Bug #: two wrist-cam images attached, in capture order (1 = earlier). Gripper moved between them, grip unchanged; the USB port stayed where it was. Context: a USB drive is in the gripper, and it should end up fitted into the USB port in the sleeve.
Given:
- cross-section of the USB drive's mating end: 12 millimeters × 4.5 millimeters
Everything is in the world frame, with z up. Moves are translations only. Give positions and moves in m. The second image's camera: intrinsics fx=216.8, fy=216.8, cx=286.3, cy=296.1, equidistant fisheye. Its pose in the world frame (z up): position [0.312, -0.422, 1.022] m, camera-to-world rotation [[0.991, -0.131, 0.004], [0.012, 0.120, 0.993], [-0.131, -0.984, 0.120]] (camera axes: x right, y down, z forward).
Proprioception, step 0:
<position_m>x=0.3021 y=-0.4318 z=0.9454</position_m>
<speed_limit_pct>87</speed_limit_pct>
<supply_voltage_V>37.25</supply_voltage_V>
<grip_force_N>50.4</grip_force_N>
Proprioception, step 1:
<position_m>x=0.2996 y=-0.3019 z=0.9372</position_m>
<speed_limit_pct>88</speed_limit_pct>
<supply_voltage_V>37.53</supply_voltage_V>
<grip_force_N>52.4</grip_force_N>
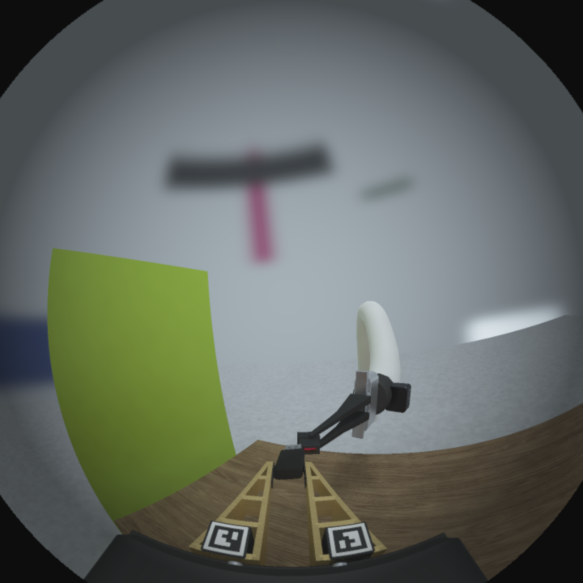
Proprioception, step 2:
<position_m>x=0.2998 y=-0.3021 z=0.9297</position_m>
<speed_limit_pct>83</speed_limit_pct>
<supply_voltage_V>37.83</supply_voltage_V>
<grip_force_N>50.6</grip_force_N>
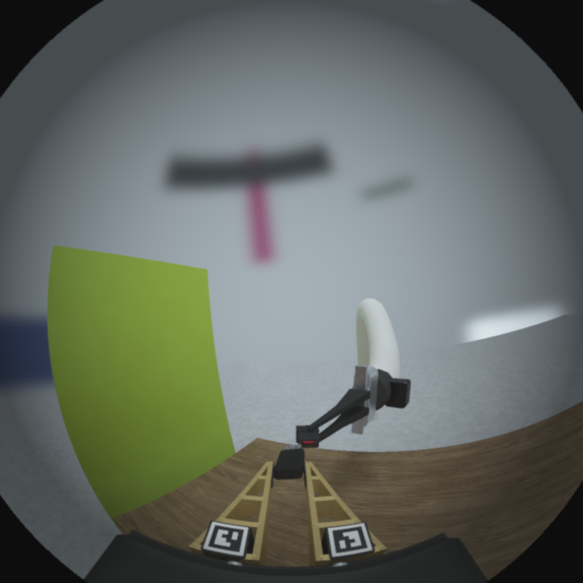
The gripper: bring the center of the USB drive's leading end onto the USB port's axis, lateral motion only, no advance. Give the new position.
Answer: x=0.3119 y=-0.3023 z=0.9222
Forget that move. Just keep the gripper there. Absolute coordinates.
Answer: x=0.2998 y=-0.3021 z=0.9297
